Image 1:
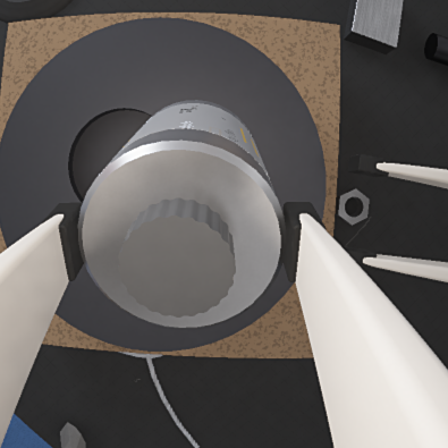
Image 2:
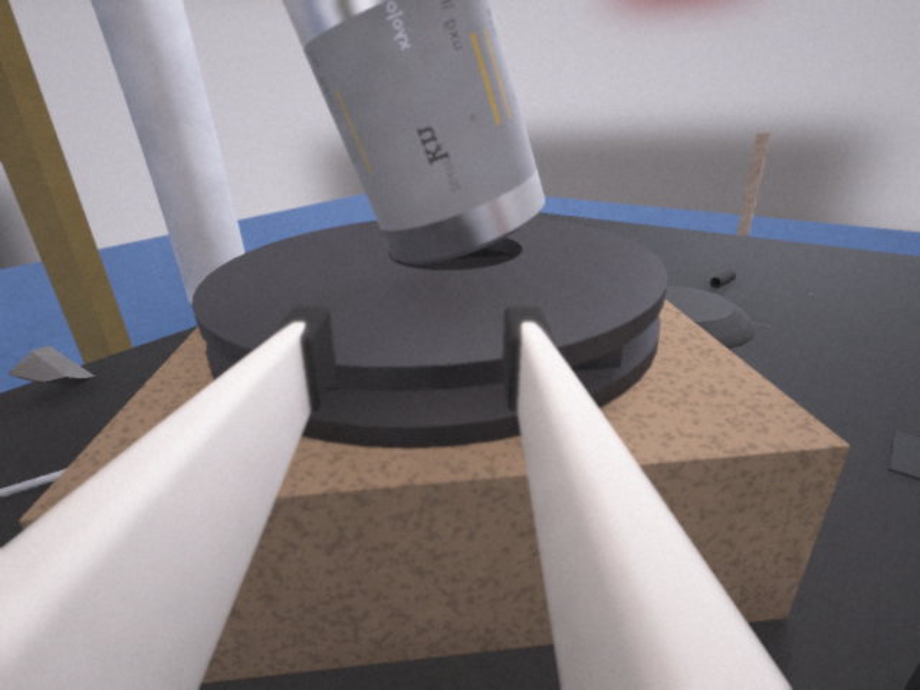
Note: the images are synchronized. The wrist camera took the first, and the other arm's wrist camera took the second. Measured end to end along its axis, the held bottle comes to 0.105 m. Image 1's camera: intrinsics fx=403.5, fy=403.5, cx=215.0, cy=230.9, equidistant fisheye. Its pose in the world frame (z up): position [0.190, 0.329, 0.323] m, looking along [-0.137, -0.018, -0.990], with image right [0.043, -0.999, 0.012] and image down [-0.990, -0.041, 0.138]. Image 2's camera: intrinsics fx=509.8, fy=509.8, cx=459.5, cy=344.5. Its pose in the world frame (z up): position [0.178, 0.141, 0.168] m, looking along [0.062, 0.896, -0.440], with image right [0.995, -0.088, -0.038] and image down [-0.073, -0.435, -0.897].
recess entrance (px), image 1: (121, 164)
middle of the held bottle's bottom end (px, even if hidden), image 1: (195, 161)
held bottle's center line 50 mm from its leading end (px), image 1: (188, 195)
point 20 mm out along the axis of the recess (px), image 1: (113, 163)
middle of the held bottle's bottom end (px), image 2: (468, 230)
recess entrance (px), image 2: (455, 249)
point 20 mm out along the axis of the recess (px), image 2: (453, 207)
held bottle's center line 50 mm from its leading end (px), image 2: (420, 95)
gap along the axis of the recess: 19 mm
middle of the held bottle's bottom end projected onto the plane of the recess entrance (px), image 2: (469, 276)
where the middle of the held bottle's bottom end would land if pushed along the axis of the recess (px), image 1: (196, 162)
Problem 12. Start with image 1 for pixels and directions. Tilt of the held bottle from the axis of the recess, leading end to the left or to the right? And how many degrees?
right, 1°
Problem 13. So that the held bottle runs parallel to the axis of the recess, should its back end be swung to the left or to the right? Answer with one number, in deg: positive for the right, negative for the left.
1
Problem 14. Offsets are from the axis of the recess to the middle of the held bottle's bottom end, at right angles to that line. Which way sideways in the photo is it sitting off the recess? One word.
right
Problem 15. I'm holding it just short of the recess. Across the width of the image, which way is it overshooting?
To the right.
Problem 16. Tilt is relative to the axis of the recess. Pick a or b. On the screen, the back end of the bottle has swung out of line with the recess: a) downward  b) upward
a
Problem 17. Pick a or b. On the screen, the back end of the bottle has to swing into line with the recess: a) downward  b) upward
b
